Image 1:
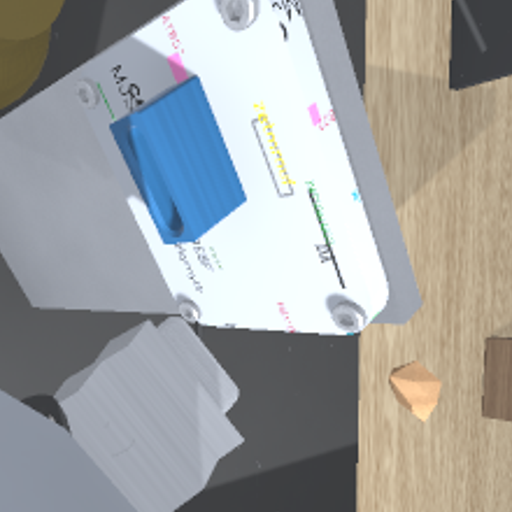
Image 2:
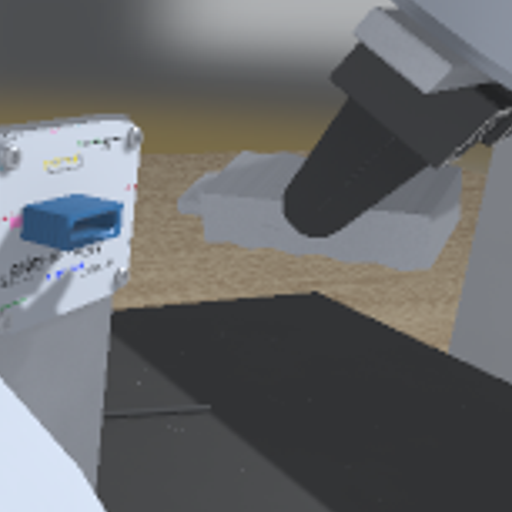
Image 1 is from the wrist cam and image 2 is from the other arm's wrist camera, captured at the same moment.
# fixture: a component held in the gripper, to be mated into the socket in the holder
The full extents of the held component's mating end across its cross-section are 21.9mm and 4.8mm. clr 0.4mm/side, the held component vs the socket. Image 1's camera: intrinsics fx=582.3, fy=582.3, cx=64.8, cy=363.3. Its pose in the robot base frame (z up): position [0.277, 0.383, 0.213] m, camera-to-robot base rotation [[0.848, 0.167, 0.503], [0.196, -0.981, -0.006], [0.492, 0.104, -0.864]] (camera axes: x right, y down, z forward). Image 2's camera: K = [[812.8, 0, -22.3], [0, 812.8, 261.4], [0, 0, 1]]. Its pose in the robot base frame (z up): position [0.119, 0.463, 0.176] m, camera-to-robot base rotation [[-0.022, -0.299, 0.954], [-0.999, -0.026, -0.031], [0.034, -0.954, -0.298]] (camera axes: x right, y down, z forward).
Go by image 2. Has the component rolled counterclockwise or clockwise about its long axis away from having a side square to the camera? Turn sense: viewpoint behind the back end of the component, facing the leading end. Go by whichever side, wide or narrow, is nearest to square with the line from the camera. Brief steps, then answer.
Across its leading end, its midline runs from (192, 185) to (194, 198)
Square to the camera, that would run from (194, 184) to (192, 199)
So it's rolled about 30° counterclockwise
Answer: Counterclockwise

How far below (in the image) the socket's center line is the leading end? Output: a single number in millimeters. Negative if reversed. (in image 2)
-16.0

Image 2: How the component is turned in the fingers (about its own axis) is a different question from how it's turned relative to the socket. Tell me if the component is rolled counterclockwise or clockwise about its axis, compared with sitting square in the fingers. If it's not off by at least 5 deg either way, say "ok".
Counterclockwise

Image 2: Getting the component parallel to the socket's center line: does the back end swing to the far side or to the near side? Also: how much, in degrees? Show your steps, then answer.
If it were straight, the component would be seen about 63° from end-on
It's seen about 62° from end-on
Its back end leans 63 - 62 = 1° to the near side, so its leading end points to the far side
Answer: Far side, 1 deg

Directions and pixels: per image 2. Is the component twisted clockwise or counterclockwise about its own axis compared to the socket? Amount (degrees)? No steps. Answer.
Counterclockwise, 19 deg

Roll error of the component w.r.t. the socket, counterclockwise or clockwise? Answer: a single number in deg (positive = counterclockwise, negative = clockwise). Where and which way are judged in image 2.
19

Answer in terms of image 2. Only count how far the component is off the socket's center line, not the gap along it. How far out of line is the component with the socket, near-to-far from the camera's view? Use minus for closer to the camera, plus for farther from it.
+30.3 mm

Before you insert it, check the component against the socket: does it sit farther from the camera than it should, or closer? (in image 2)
Farther

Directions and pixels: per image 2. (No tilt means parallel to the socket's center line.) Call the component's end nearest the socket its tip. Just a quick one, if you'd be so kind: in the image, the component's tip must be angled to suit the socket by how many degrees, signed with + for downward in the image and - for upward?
-5°

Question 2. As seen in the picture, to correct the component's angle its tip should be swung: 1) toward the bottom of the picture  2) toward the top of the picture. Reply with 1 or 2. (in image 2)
2
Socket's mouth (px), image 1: (152, 183)
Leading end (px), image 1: (204, 356)
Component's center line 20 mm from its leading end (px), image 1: (142, 419)
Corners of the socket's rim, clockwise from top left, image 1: (120, 134), (137, 127), (184, 231), (166, 234)
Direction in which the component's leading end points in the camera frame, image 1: [0.69, -0.60, 0.41]
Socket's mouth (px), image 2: (95, 226)
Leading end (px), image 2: (193, 192)
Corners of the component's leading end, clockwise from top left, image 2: (175, 200), (208, 170), (209, 183), (177, 214)
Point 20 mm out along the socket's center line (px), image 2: (156, 241)
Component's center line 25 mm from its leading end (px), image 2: (273, 200)
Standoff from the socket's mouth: 12.0 mm
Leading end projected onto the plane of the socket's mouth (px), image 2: (158, 185)
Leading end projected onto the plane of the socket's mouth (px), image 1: (241, 323)
